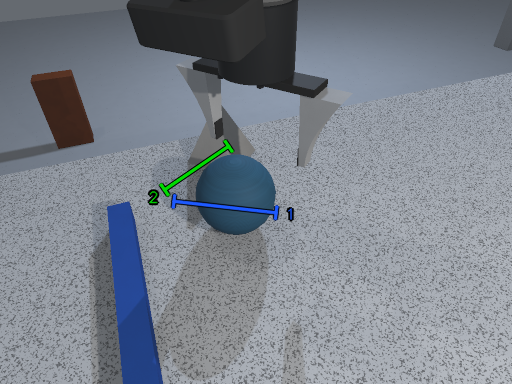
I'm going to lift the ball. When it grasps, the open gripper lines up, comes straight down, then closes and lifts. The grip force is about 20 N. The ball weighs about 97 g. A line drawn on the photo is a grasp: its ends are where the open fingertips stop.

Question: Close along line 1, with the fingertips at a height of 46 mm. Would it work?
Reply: No
